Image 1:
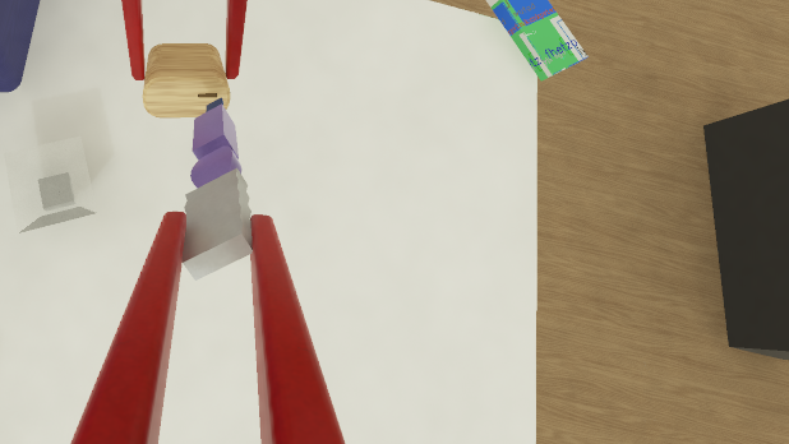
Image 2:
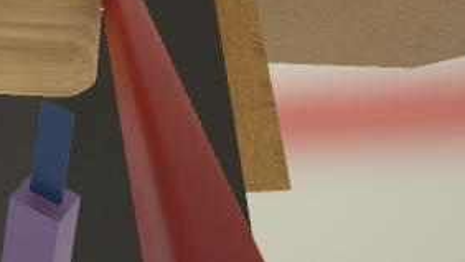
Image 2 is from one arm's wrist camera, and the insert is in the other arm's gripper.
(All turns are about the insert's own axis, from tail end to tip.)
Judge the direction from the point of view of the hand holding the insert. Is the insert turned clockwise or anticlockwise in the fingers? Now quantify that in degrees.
Anticlockwise, 32°
